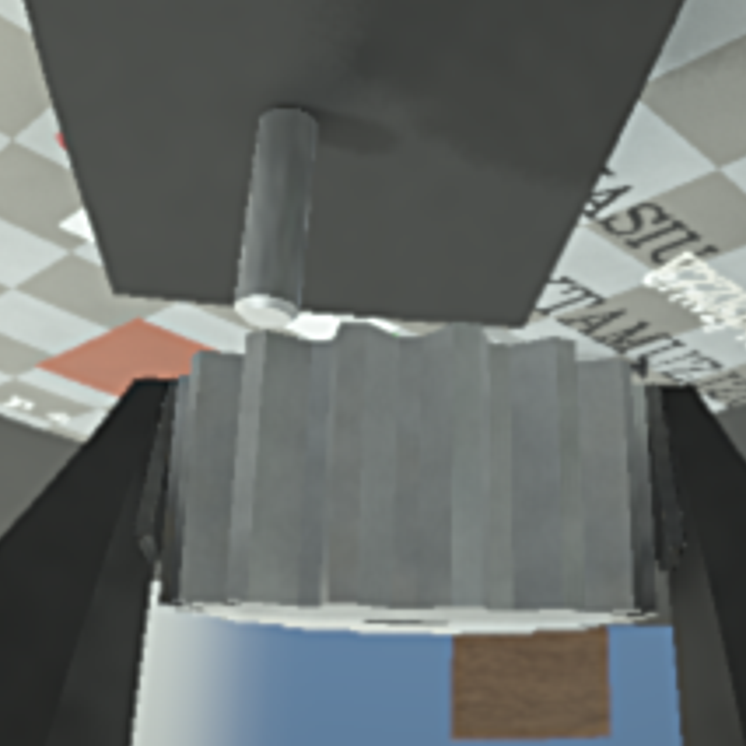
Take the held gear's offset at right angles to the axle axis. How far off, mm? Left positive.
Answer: -17 mm
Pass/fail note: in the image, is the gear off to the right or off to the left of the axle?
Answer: Off to the right
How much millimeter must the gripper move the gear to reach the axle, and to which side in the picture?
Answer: 17 mm to the left
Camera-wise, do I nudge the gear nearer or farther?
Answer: farther
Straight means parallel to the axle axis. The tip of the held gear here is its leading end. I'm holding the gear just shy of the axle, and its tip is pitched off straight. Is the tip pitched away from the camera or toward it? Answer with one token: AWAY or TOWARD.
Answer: TOWARD
